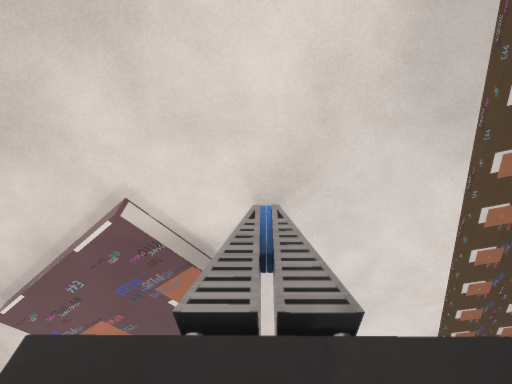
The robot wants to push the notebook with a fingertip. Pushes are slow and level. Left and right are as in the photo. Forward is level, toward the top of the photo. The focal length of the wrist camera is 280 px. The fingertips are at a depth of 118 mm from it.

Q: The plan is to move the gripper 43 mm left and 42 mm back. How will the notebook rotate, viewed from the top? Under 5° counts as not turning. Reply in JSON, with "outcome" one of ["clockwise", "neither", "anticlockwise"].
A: {"outcome": "neither"}

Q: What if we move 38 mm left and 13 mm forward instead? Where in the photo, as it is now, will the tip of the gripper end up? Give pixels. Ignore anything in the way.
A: (171, 189)

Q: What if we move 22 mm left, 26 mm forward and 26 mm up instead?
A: (194, 207)
